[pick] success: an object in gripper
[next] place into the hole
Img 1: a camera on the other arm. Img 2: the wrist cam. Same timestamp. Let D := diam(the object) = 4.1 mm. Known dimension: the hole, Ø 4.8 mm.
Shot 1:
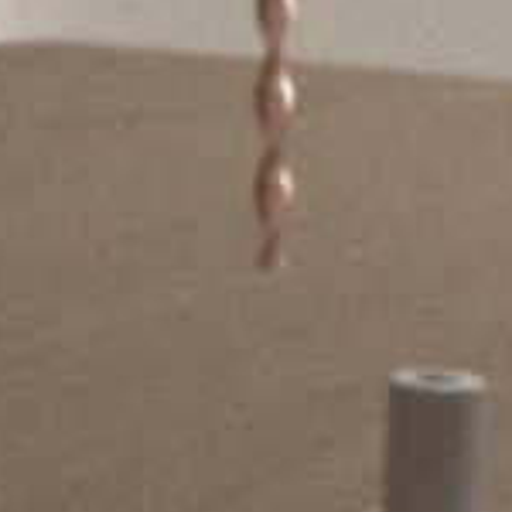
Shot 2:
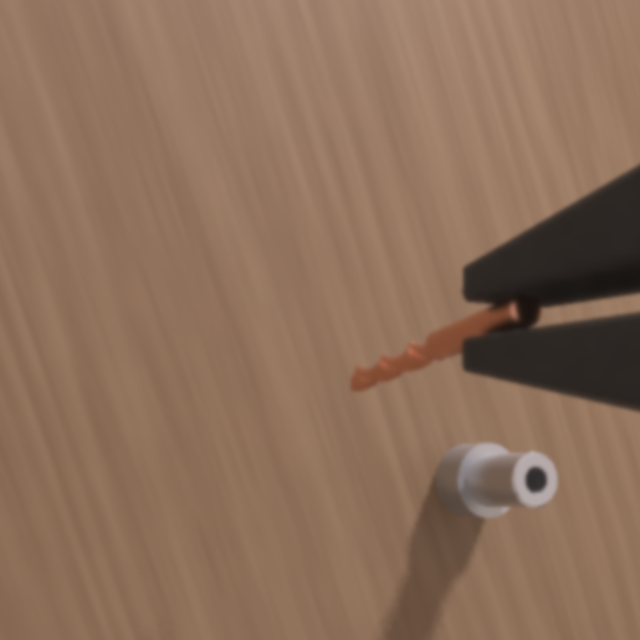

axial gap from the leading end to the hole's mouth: 5 mm
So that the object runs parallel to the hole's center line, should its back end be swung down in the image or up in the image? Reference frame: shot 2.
down
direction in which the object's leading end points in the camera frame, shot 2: [-0.45, 0.10, 0.89]
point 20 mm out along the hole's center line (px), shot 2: (609, 479)
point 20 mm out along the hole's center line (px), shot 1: (450, 176)
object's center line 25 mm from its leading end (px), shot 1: (273, 41)
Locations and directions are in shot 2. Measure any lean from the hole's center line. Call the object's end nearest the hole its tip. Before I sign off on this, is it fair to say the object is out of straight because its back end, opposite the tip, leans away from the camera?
No
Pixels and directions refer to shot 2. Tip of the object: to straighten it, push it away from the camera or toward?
Toward
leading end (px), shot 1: (270, 267)
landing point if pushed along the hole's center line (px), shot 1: (268, 309)
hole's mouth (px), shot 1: (437, 378)
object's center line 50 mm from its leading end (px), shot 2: (508, 317)
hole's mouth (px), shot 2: (536, 480)
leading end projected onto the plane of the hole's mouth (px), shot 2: (342, 381)
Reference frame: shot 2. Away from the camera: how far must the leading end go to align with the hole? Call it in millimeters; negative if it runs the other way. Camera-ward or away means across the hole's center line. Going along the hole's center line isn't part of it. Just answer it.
37
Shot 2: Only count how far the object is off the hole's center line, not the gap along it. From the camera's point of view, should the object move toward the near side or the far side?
Toward the far side.
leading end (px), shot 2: (356, 379)
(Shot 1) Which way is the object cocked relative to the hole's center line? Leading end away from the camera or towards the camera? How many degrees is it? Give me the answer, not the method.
towards, 8 deg
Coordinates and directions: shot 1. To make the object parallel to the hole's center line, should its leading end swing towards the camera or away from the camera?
away
